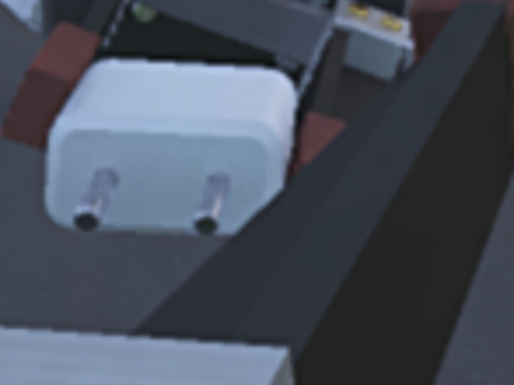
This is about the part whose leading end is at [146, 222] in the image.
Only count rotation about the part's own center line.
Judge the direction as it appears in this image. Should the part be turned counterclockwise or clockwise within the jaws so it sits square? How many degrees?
18° clockwise
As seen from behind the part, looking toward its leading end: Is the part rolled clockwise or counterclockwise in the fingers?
clockwise
